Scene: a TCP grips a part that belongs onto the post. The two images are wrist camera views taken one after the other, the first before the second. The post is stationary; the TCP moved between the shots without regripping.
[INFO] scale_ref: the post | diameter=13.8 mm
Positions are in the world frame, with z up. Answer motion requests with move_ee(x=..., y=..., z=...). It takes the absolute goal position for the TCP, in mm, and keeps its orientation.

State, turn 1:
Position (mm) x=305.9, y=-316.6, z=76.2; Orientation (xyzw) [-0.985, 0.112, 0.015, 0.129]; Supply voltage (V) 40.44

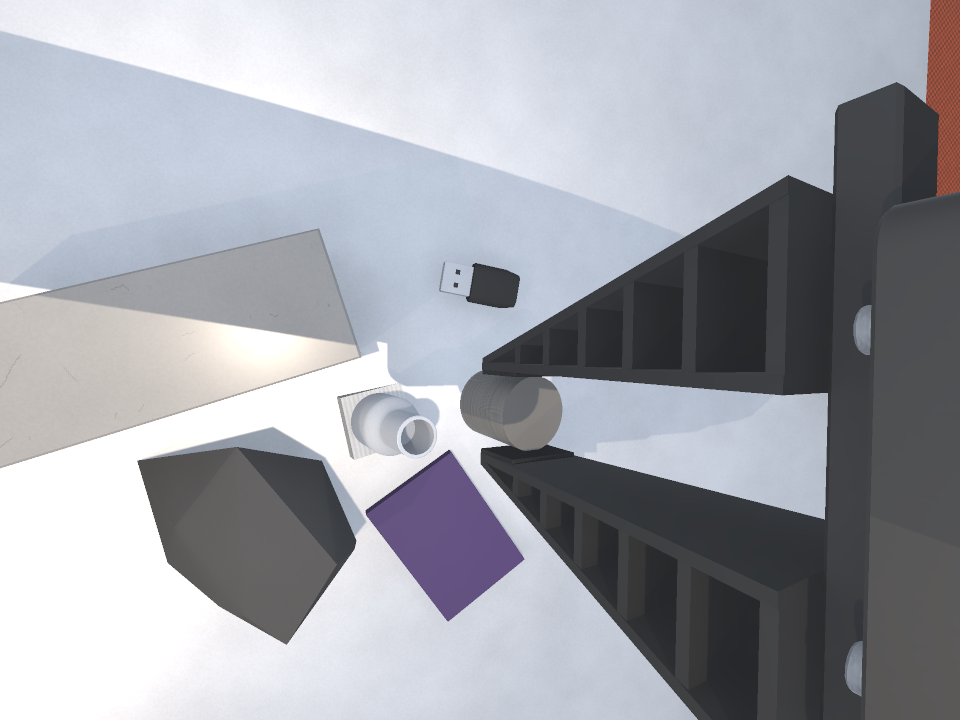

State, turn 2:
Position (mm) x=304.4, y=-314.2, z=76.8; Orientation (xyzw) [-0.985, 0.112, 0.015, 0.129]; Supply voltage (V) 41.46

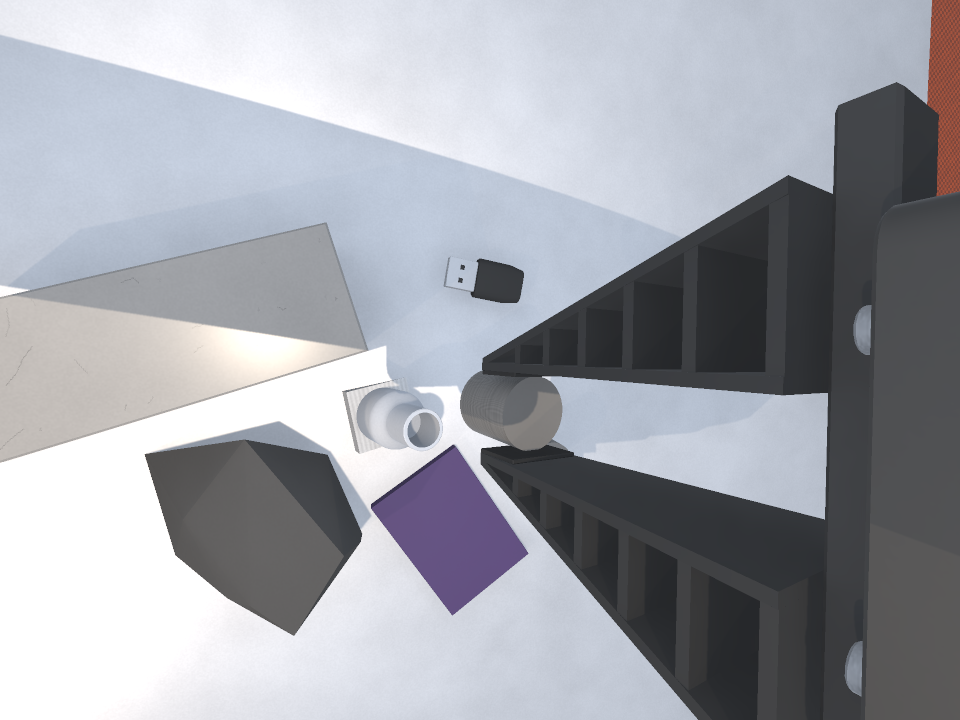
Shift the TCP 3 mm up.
move_ee(x=304.4, y=-314.2, z=79.8)
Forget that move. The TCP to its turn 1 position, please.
move_ee(x=305.9, y=-316.6, z=76.2)
